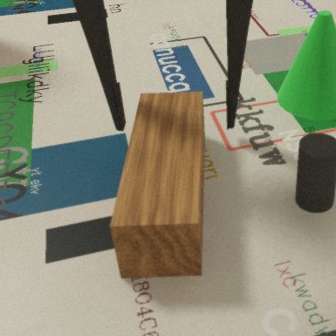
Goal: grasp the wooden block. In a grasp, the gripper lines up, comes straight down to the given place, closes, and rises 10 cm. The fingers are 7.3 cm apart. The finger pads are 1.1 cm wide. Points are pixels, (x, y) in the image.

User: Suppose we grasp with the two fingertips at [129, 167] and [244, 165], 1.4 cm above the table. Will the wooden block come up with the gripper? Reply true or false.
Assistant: true
